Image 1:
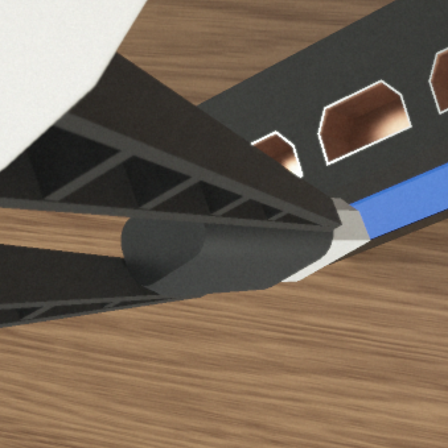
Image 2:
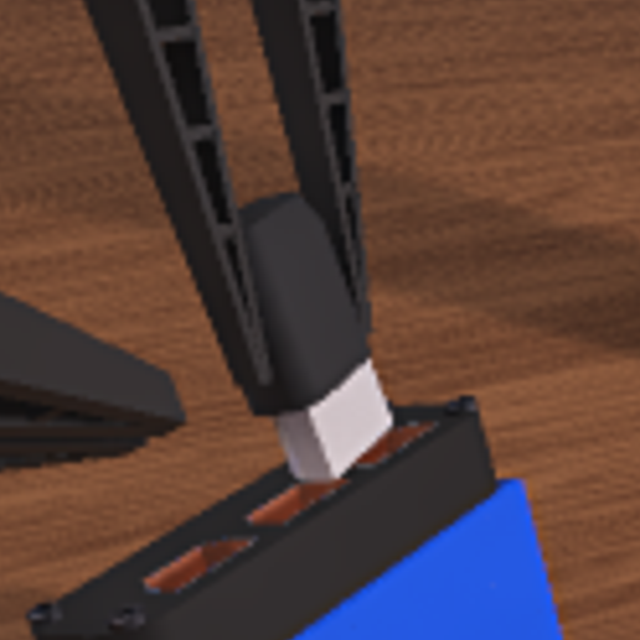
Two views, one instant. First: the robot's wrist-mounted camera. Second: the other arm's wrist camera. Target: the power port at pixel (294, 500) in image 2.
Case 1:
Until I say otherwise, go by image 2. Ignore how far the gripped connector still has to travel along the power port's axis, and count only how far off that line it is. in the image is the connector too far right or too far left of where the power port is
too far right

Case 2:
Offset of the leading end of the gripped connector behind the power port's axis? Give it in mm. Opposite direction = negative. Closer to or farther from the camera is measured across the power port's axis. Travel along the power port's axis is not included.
-24.0

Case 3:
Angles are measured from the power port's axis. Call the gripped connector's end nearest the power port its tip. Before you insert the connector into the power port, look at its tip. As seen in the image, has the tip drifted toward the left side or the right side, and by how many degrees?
The right side, 5 degrees

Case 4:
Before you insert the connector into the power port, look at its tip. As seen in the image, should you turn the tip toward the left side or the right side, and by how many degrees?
The left side, 5 degrees

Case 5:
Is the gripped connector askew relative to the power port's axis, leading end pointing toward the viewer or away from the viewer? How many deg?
Away, 5 degrees

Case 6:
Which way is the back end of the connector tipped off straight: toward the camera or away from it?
The back end is tipped toward the camera.

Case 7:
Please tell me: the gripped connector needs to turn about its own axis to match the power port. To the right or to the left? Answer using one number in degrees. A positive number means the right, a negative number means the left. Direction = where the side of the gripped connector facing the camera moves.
-5

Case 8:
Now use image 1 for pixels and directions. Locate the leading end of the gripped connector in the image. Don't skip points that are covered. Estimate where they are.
[325, 237]

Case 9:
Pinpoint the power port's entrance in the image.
[360, 120]

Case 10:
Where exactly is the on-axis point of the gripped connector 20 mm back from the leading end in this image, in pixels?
[261, 237]

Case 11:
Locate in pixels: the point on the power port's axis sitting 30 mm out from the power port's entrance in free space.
[286, 94]

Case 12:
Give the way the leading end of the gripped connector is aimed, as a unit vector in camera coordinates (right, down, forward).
[0.54, -0.06, 0.84]

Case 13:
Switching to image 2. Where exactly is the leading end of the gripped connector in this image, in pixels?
[340, 454]

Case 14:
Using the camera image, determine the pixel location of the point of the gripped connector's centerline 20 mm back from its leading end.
[299, 350]

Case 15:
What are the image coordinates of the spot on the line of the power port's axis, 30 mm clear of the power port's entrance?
[249, 349]

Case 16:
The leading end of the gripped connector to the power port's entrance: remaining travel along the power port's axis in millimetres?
12.6 mm

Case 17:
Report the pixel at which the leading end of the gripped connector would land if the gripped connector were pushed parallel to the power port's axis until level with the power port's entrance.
[359, 521]

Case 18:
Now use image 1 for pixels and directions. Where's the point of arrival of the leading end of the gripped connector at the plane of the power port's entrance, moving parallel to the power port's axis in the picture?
[353, 239]
